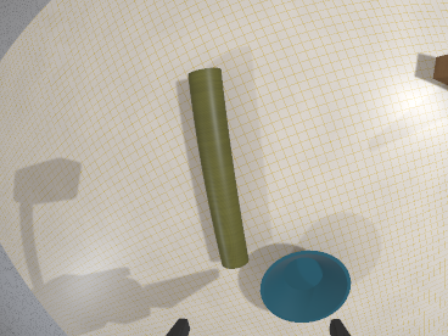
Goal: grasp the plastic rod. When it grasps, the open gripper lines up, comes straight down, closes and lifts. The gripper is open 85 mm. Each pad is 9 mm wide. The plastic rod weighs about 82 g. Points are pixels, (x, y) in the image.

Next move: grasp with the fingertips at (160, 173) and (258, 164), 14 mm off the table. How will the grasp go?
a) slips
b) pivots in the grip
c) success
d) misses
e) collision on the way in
c
